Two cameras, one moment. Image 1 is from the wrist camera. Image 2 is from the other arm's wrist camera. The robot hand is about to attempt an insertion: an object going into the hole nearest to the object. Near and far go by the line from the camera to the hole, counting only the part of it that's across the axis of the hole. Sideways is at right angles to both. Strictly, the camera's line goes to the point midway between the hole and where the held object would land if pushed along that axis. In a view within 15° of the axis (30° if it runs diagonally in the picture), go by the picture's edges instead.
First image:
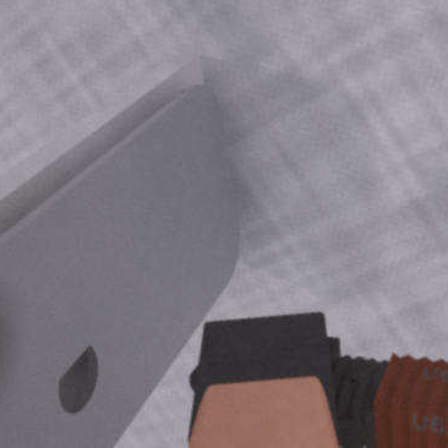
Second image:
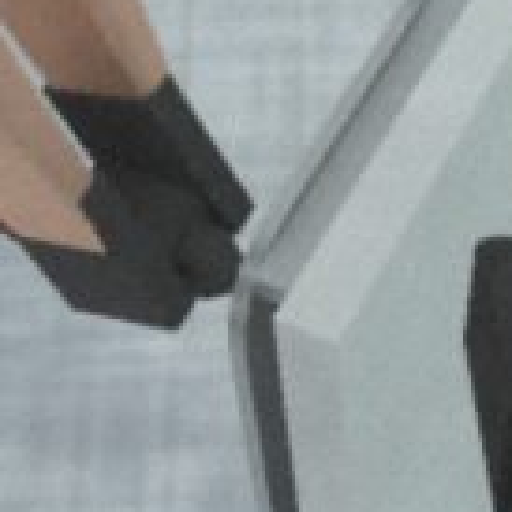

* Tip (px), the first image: (195, 375)
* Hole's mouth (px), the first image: (79, 378)
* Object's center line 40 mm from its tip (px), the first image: (425, 410)
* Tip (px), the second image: (240, 277)
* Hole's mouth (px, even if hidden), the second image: (376, 311)
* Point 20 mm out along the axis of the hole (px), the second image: (244, 258)
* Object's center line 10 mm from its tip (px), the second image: (177, 252)
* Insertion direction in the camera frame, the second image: [0.90, 0.32, -0.30]
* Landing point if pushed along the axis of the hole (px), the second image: (376, 332)
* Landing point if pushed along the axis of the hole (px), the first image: (93, 359)
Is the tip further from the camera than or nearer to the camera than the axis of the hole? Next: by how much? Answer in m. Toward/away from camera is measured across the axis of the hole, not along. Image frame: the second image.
Further, 0.0041 m
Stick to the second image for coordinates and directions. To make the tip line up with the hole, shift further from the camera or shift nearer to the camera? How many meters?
Nearer, 0.0041 m
